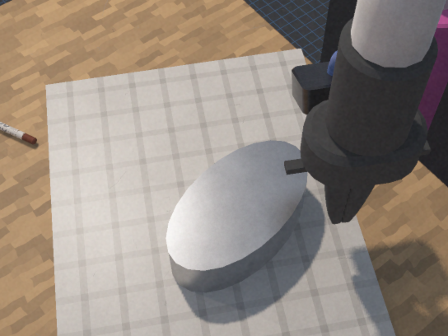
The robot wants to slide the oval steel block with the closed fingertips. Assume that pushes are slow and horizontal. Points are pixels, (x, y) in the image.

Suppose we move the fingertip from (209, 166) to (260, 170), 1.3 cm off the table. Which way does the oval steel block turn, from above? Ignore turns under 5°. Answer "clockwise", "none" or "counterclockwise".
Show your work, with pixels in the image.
In the image, it goes mostly right.
The center of mass is at (239, 214). Projected to the push's height, it's at (239, 219).
The push's line passes above the center of mass.
Pushing right, above the center of mass, turns it clockwise.
Answer: clockwise
